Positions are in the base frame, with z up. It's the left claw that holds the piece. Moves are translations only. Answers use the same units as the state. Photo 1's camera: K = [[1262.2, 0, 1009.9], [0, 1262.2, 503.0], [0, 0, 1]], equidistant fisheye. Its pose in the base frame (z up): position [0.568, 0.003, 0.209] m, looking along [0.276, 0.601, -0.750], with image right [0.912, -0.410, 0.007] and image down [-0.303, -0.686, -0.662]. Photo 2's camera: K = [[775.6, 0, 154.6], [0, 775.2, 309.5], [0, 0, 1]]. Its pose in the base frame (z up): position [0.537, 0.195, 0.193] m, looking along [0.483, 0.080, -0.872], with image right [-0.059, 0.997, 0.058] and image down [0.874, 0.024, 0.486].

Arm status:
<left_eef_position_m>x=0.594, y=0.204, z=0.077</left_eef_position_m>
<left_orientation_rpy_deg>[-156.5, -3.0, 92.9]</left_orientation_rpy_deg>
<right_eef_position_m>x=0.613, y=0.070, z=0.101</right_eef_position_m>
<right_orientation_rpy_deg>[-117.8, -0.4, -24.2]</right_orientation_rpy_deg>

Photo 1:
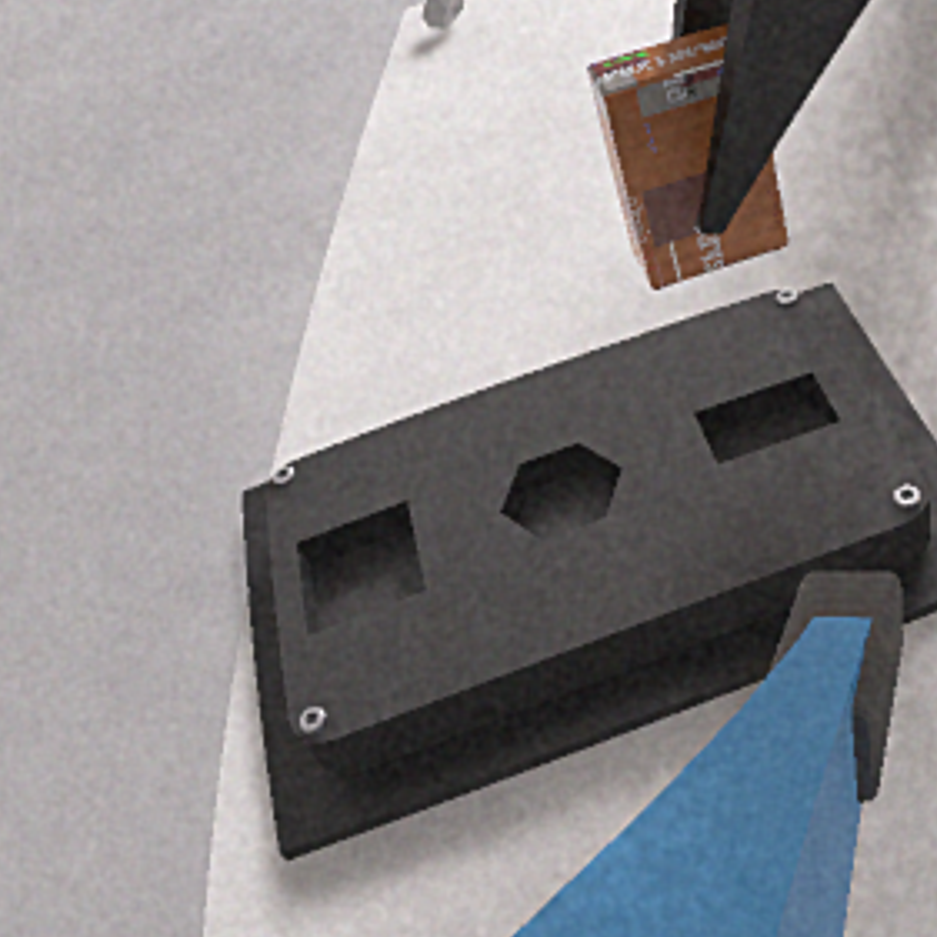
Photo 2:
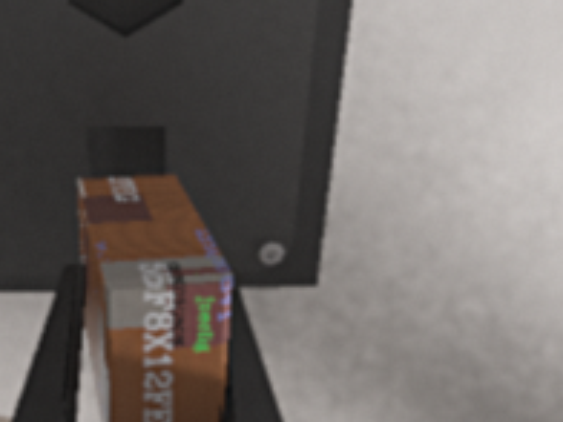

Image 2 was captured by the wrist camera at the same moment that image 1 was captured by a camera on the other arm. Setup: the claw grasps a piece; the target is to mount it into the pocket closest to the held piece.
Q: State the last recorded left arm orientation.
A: [-156.5, -3.0, 92.9]
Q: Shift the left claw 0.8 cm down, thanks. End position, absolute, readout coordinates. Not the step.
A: x=0.594, y=0.204, z=0.069
